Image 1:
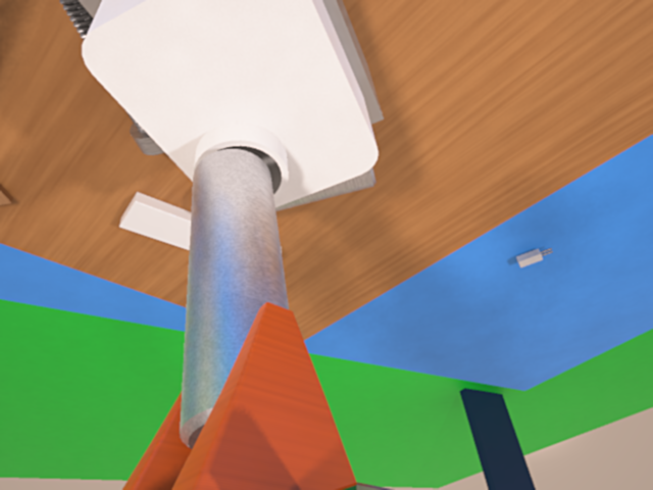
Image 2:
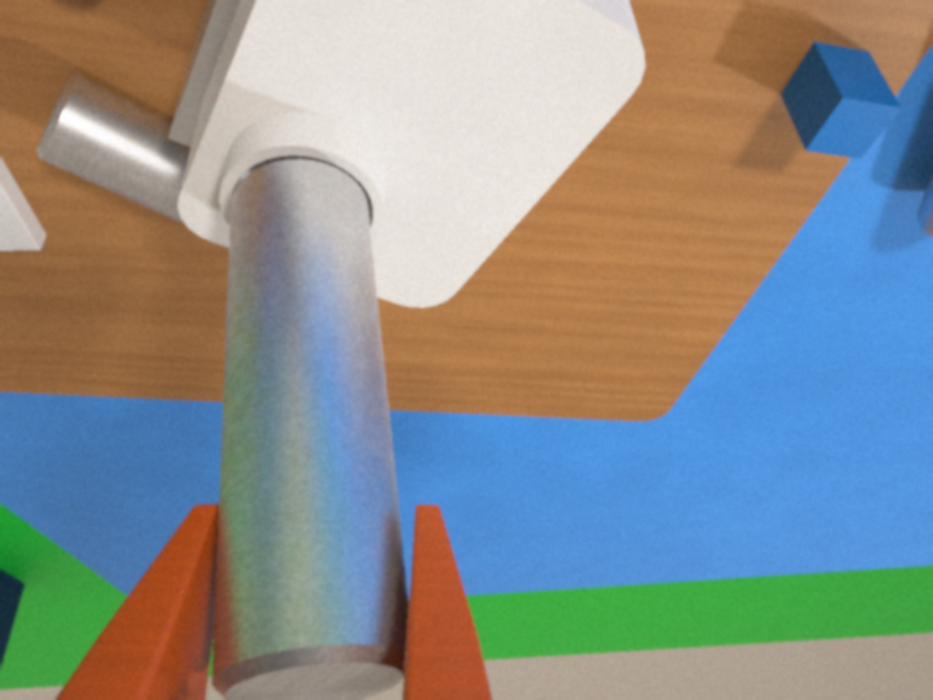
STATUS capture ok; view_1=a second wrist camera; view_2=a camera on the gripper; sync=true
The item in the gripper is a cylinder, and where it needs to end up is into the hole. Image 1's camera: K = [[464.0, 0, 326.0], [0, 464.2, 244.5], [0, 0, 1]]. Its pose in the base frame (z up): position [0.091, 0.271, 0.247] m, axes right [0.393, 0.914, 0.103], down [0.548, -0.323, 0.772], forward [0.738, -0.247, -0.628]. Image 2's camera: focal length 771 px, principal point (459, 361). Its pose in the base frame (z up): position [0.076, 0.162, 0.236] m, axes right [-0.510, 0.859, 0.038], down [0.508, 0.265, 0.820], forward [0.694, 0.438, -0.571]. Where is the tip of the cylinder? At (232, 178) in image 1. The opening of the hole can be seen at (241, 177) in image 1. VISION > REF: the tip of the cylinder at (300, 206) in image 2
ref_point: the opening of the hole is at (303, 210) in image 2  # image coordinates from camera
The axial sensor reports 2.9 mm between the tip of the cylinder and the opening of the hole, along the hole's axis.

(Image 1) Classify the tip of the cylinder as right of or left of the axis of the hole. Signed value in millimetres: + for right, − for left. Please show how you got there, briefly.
Tip at (232, 178), hole at (241, 177)
Gap along the axis ≈ 2.9 mm
Pushed straight in, it lands at (232, 173)
Its miss has a component of 9.0 px left
Scale that way ≈ 2.48 px/mm
Offset = 9.0 / 2.48 = 3.6 mm
Final answer: -3.6
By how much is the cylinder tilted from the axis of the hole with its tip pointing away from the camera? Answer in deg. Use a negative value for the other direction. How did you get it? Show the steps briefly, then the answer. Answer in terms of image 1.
Tip at (232, 178)
50 mm back along its center line: (236, 270)
If it were straight, that would be at (229, 279)
The difference has a component of 7.8 px closer to the camera
At about 1.76 px/mm, that's 7.8 / 1.76 = 4.4 mm
Its rear end leans asin(4.4 / 50) = 5° that way, so its tip points farther from the camera
Final answer: 5
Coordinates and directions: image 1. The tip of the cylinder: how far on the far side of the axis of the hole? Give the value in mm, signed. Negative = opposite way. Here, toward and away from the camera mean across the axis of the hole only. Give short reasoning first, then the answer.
Image 1: tip at (232, 178), hole at (241, 177)
Image 2: tip at (300, 206), hole at (303, 210)
Let g be the gap along the axis, d the offset away from image 1's camera, and s the offset to the right in image 1
s ≈ -3.6 mm
In image 1 it looks 0.4 mm out along the axis: 0.67 g + 0.74 d + 0.01 s = 0.4
In image 2 it looks -0.8 mm across the axis (right is positive): -0.76 d + 0.65 s = -0.8
Solving: g = 2.9 mm, d = -2.0 mm
Final answer: -2.0
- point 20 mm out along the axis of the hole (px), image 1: (241, 212)
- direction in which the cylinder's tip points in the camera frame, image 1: [-0.16, -0.71, 0.68]
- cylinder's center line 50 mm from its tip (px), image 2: (306, 386)
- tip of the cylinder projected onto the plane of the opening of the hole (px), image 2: (301, 197)
